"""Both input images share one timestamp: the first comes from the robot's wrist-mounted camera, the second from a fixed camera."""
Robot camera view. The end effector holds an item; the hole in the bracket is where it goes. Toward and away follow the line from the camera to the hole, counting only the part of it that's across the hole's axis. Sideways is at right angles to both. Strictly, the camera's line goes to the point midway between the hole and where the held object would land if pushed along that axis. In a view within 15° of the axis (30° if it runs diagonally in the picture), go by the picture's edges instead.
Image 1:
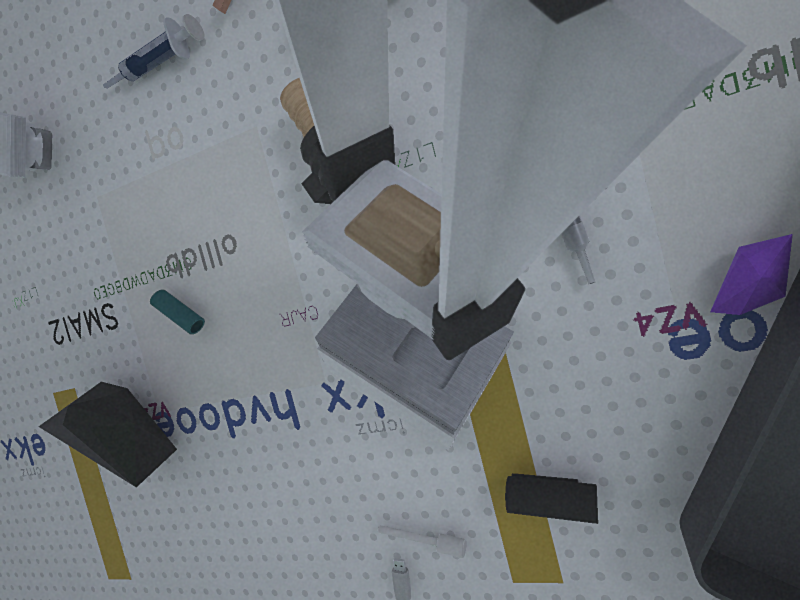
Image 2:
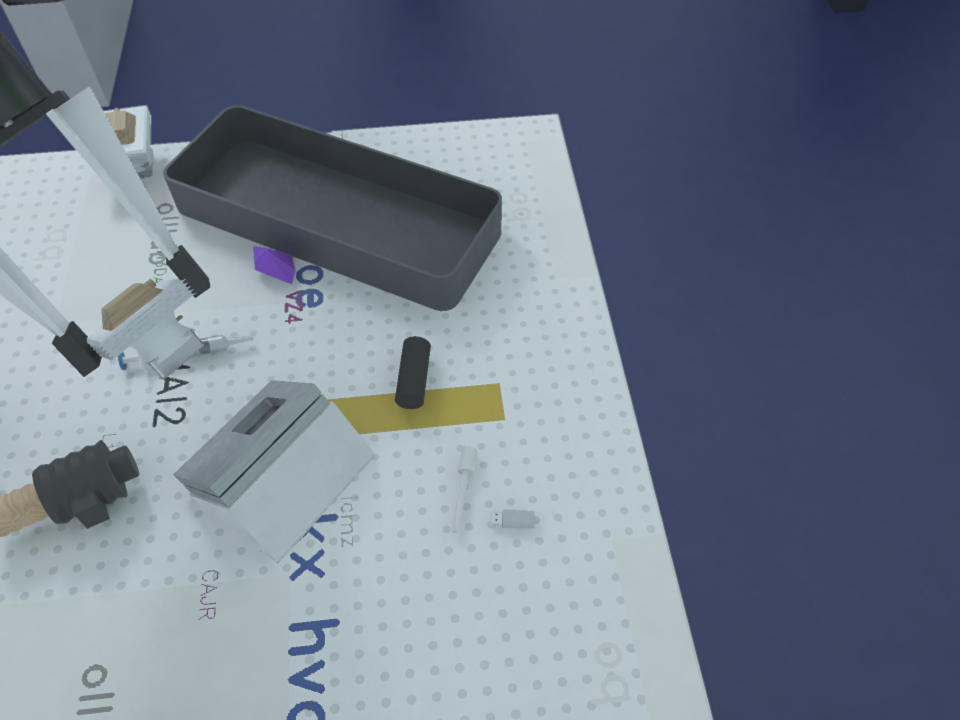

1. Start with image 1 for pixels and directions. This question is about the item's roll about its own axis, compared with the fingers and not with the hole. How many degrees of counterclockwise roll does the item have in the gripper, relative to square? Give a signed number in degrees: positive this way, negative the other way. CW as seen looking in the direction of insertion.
19
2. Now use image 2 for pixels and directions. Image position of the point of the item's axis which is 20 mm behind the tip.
[154, 334]
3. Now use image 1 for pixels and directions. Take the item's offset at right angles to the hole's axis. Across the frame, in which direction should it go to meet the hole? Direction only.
right
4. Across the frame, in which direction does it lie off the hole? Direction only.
left
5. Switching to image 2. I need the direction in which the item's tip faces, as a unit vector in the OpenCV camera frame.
[0.51, 0.75, 0.43]
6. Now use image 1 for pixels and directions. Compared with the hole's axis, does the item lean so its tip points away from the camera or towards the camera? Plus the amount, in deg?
0 degrees
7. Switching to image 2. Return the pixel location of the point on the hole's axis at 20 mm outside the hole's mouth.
[238, 391]
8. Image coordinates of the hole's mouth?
[259, 415]
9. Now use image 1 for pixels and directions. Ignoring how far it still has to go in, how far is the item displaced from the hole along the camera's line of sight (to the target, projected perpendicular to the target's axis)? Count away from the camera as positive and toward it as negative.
+8.2 mm
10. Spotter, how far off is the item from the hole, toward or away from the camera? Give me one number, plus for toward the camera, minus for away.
-8.2 mm
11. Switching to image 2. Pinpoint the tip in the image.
[177, 360]
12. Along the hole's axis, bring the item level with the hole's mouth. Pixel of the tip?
[241, 432]
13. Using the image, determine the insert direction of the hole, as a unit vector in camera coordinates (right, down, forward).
[0.51, 0.75, 0.43]
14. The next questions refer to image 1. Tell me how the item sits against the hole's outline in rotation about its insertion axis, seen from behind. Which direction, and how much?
Clockwise, 6 degrees
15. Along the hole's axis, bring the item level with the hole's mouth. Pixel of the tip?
[408, 334]
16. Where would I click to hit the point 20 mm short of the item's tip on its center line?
[406, 259]
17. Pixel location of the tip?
[407, 283]
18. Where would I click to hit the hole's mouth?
[432, 349]
